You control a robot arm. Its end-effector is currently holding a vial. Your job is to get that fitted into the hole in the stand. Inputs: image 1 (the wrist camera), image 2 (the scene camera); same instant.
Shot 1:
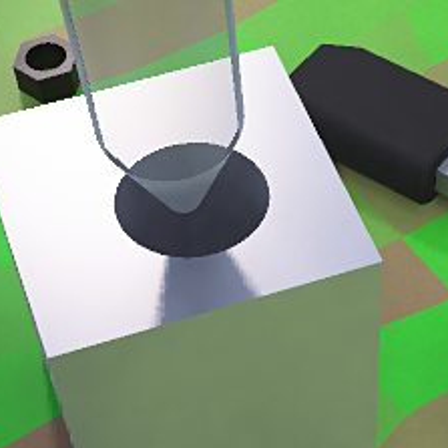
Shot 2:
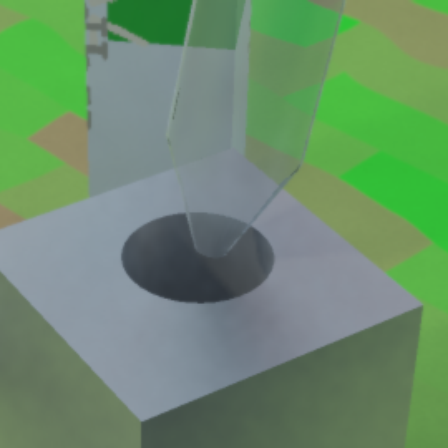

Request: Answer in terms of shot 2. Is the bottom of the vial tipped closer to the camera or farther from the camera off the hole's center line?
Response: closer

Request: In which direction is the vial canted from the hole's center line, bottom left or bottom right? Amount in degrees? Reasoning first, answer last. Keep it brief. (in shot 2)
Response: Bottom at (210, 248)
20 mm back along its center line: (246, 94)
If it were straight, that would be at (215, 95)
The difference has a component of 31.4 px right
At about 9.39 px/mm, that's 31.4 / 9.39 = 3.3 mm
Its tail end leans asin(3.3 / 20) = 9° that way, so its bottom points left
So: left, 9 degrees
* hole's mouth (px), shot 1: (191, 198)
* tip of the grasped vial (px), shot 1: (183, 198)
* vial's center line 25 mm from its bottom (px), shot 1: (154, 38)
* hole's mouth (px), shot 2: (197, 256)
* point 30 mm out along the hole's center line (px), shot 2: (203, 21)
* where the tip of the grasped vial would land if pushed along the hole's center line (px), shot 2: (210, 258)
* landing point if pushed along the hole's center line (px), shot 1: (185, 207)

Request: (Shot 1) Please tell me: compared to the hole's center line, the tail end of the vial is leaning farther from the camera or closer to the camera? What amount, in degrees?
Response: closer, 10 degrees

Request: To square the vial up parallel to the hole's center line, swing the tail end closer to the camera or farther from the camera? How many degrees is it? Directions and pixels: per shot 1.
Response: farther, 10 degrees
